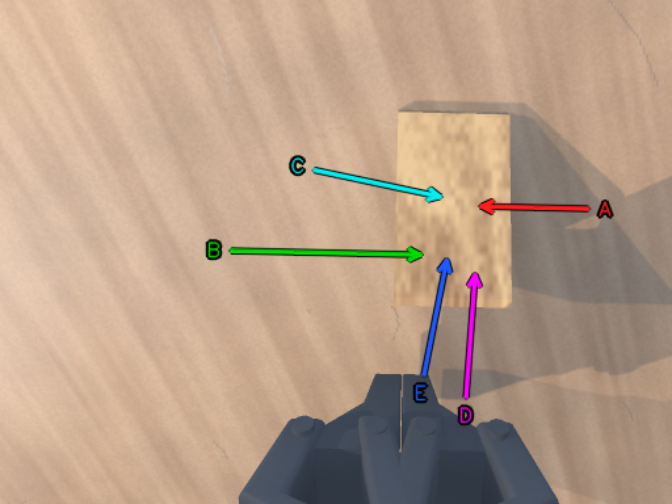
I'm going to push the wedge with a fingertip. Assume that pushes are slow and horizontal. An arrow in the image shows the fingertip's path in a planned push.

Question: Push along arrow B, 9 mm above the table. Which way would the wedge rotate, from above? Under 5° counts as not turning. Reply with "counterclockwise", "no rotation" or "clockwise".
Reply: counterclockwise
